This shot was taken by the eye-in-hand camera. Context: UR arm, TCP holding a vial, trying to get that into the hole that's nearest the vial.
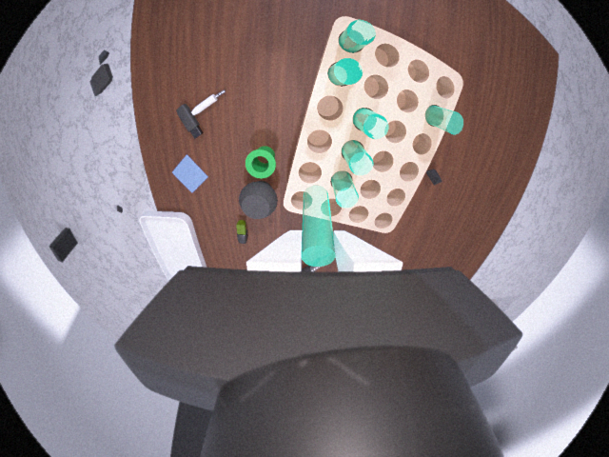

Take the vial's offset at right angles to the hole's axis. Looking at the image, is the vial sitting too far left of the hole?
No

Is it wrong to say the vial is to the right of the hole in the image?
No

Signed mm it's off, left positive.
-3.9 mm

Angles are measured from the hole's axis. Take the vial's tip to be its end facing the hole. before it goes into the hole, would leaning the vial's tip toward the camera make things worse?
yes

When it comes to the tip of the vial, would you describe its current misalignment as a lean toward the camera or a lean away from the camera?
Toward

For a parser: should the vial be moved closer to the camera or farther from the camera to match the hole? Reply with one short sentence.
It should be moved closer to the camera.
